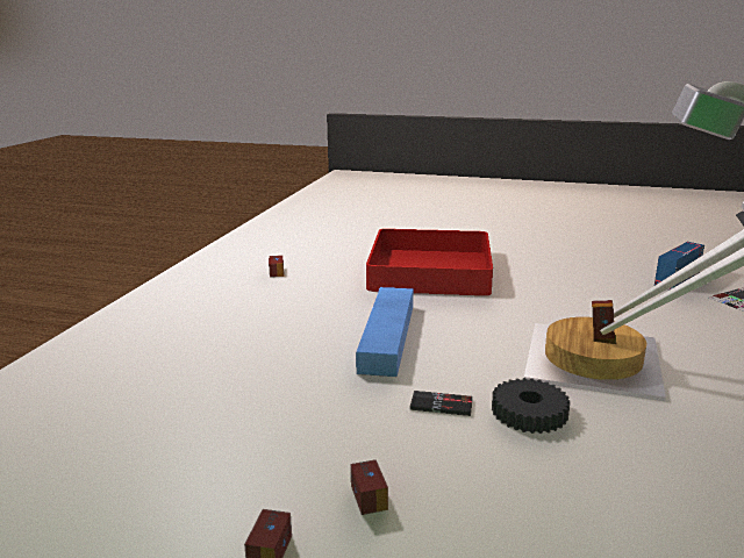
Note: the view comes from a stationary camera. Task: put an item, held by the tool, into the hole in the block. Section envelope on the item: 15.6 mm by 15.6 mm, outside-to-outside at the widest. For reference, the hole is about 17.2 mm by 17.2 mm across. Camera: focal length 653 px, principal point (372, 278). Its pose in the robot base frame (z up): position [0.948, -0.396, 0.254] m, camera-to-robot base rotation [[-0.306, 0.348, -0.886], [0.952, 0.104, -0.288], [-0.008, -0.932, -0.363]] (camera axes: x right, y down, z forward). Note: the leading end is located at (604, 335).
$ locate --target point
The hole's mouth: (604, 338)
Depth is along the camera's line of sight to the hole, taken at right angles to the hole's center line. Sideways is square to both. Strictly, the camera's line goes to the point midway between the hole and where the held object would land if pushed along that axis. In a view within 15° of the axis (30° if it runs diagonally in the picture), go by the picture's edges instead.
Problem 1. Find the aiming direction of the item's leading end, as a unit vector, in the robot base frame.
[0.09, 0.16, -0.98]

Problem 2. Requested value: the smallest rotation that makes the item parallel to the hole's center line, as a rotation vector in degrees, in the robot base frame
[-9, 5, 0]

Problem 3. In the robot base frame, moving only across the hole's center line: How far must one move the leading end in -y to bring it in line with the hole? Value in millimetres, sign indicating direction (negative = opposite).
-0.8

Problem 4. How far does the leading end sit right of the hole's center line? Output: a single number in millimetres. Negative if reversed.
-0.8

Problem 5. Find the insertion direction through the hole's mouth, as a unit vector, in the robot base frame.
[0.00, 0.00, -1.00]
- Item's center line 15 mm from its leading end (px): (603, 317)
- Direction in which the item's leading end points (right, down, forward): [0.13, 0.96, 0.24]
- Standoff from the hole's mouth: 1.9 mm
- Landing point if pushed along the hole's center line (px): (603, 337)
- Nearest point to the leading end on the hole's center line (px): (605, 336)
